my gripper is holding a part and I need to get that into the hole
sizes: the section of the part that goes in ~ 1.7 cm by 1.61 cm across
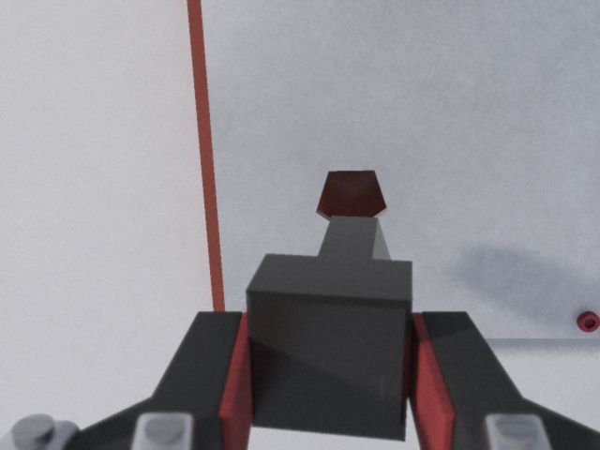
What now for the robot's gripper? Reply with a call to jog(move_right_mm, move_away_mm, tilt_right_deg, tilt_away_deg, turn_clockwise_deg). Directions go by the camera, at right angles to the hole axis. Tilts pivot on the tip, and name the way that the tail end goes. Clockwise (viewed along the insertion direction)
jog(0.0, -4.0, 6, 0, -1)

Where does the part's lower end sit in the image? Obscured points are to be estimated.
[354, 244]

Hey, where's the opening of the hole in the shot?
[351, 200]

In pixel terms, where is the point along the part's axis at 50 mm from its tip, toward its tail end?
[328, 361]

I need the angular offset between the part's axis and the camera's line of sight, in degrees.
22 deg

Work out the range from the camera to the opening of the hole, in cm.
16.5 cm

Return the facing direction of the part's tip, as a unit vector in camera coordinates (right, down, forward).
[0.16, -0.33, 0.93]

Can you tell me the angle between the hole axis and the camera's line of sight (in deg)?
17 deg

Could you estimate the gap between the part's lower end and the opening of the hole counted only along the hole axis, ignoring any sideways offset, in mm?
21.3 mm

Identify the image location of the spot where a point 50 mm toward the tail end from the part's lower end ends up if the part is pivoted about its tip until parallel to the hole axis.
[362, 360]

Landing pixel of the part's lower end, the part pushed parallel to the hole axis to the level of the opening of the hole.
[352, 215]

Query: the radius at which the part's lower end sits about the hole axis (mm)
4.0 mm
